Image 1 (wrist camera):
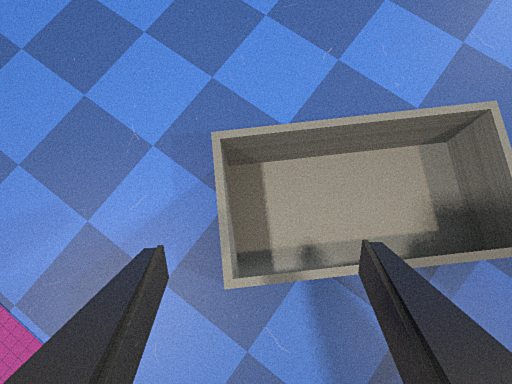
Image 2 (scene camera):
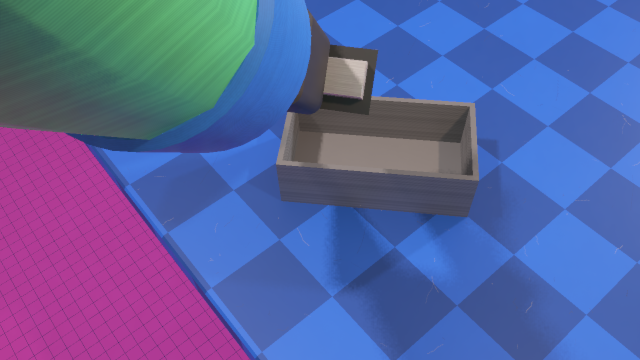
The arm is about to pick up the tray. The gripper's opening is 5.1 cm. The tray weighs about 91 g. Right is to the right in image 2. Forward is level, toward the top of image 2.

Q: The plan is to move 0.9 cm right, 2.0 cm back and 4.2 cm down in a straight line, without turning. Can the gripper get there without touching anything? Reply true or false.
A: true
